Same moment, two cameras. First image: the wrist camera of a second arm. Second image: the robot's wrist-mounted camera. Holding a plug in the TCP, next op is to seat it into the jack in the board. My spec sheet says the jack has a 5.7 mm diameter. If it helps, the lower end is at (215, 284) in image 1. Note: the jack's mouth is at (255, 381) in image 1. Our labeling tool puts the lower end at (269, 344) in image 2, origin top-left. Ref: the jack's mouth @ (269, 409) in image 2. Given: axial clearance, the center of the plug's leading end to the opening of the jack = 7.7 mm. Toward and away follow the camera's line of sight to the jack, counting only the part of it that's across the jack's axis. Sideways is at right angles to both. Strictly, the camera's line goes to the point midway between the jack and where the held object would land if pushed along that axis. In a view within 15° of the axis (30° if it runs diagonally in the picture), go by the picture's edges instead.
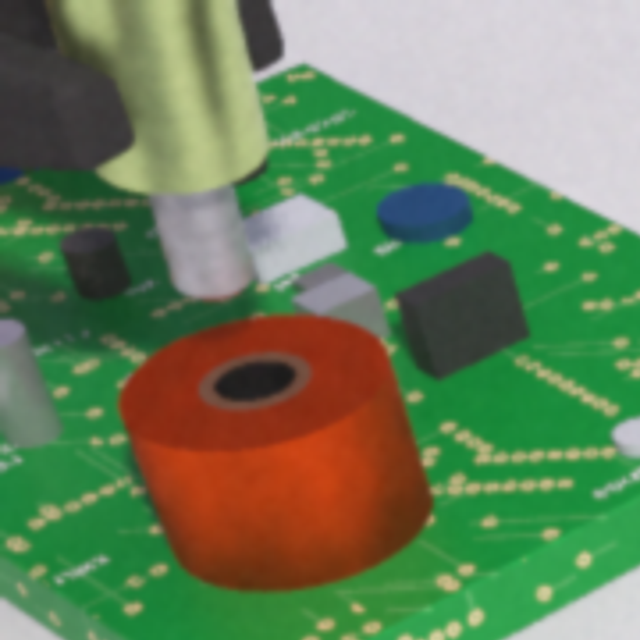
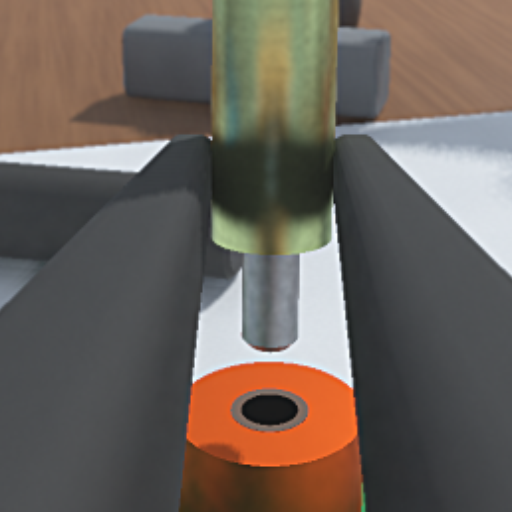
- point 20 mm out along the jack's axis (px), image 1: (167, 127)
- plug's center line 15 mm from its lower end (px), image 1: (166, 96)
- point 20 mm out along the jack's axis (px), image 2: (269, 226)
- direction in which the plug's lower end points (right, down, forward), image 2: [-0.01, 0.97, 0.22]
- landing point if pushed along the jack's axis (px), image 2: (269, 413)
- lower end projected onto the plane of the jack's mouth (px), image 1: (248, 379)

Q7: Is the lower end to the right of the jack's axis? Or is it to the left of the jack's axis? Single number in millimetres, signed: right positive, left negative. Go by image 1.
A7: -0.4

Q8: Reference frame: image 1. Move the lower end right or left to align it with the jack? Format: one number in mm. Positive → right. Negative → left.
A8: 0.4

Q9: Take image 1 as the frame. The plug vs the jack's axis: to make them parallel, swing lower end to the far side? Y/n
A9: no

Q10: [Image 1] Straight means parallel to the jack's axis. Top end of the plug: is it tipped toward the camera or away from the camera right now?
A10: toward

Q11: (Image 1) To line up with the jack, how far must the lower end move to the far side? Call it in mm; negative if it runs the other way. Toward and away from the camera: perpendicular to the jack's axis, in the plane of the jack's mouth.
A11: -0.5

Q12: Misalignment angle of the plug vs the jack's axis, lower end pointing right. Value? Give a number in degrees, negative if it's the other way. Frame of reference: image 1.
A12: -4

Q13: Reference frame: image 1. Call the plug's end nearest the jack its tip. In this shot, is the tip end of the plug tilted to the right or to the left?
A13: It's tilted to the left.
